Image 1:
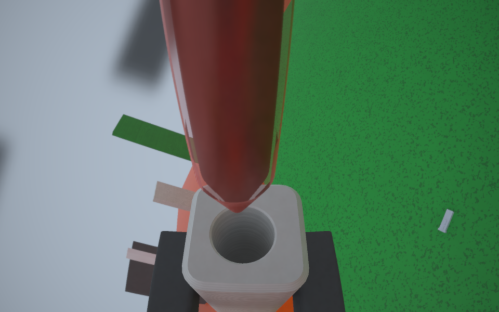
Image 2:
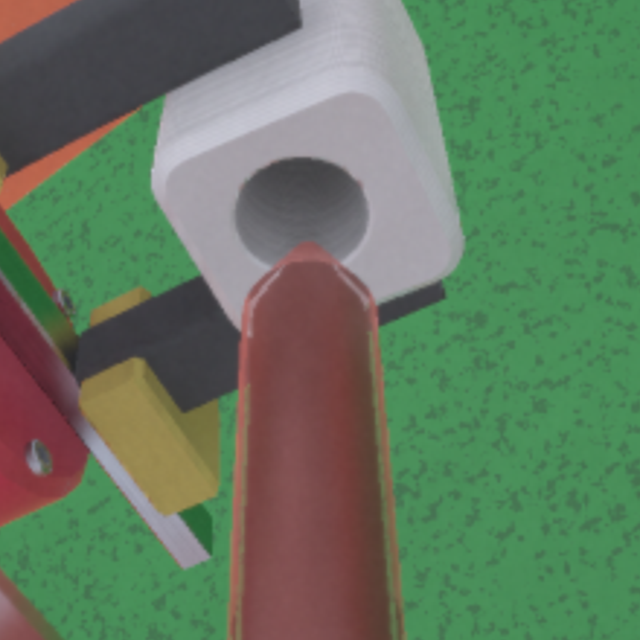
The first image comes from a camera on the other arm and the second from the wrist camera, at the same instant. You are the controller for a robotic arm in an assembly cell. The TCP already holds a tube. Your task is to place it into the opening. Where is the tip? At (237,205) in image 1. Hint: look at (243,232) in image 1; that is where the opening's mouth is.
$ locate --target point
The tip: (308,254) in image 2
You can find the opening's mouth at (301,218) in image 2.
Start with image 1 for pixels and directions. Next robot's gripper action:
Shift the tube 1.1 mm right and 1.3 mm towards the camera. Then slide it straight in.
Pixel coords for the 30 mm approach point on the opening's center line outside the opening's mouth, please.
(240,146)
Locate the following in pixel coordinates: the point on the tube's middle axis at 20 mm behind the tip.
(233,135)
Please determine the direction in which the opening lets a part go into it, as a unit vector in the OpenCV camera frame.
[0.00, 0.67, 0.74]
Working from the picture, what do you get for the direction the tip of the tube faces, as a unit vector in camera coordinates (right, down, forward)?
[0.00, 0.67, 0.74]
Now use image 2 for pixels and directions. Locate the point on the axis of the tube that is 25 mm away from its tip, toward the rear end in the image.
(311,391)
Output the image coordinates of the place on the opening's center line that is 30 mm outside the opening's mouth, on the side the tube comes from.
(303,368)
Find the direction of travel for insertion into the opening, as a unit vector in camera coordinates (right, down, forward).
[-0.02, -0.70, 0.71]
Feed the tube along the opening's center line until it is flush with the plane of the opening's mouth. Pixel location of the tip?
(307,206)
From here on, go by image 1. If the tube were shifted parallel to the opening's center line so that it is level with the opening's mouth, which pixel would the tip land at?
(238,228)
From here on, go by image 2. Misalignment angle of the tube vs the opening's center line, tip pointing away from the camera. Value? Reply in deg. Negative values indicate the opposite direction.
0.0
